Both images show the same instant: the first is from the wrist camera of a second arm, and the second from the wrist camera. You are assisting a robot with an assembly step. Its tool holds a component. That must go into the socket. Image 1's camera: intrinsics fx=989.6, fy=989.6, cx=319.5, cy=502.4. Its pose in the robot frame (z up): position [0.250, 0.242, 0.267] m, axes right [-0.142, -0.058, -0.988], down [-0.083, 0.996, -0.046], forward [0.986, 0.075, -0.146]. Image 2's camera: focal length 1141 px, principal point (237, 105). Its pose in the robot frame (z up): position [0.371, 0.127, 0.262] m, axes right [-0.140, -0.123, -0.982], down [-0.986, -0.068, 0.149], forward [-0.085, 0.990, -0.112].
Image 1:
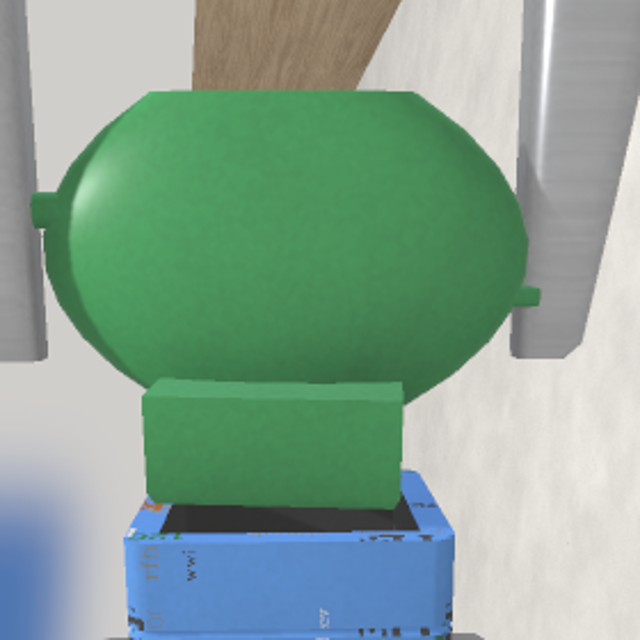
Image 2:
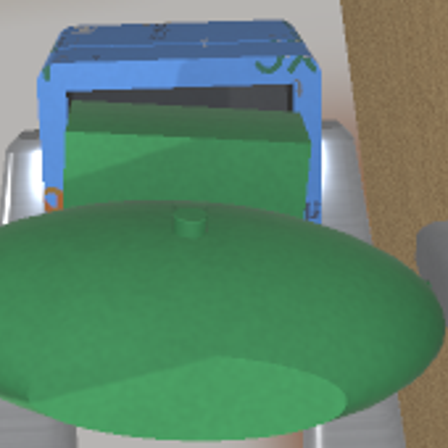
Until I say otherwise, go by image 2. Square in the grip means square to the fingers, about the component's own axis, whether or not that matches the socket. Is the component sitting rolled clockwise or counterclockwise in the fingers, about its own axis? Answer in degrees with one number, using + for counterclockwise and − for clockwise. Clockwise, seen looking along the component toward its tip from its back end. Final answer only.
-5

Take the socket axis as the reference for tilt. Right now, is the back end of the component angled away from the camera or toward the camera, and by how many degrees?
Away from the camera, 5 degrees

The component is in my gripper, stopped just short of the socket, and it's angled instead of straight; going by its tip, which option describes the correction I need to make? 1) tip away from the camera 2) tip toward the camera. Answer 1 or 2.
1

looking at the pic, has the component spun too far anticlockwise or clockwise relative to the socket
clockwise

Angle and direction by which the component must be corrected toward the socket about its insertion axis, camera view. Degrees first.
5° counterclockwise
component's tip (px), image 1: (284, 470)
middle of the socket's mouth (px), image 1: (289, 500)
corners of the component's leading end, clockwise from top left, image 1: (197, 439), (391, 443), (393, 509), (154, 503)
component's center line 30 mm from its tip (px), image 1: (282, 162)
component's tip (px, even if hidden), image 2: (179, 206)
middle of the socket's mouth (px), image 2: (183, 195)
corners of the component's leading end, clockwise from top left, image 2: (78, 102), (292, 113), (274, 303), (71, 295)
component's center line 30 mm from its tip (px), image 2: (187, 356)
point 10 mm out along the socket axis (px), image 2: (185, 226)
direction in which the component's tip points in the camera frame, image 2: [-0.07, -0.32, 0.94]
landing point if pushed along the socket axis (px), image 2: (179, 196)
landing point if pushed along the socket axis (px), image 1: (285, 501)
